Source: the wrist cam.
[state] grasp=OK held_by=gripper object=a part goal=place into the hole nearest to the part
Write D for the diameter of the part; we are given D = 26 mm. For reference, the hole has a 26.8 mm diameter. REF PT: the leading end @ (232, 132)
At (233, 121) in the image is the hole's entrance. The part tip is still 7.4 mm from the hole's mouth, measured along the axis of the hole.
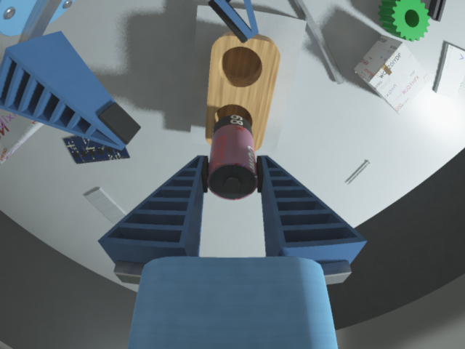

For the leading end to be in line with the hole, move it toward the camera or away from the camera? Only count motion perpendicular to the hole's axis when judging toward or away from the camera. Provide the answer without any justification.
toward

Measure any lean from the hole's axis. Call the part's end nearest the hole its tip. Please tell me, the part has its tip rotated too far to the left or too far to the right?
Too far to the left.

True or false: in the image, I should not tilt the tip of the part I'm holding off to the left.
True
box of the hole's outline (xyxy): [213, 104, 252, 138]
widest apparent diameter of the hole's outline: 39 px
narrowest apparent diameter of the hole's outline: 34 px
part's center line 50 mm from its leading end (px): (232, 183)
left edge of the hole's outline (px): (213, 118)
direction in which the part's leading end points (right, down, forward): [0.00, -0.66, 0.76]
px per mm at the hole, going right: 1.5
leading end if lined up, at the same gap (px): (232, 127)
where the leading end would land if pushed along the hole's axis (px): (233, 126)
